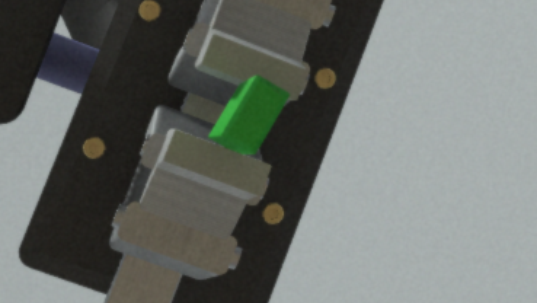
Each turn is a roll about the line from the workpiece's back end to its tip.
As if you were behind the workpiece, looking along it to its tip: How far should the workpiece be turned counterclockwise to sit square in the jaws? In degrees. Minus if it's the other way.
-9

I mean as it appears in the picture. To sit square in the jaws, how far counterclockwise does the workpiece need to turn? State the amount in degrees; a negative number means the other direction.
9

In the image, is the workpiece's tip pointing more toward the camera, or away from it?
Toward
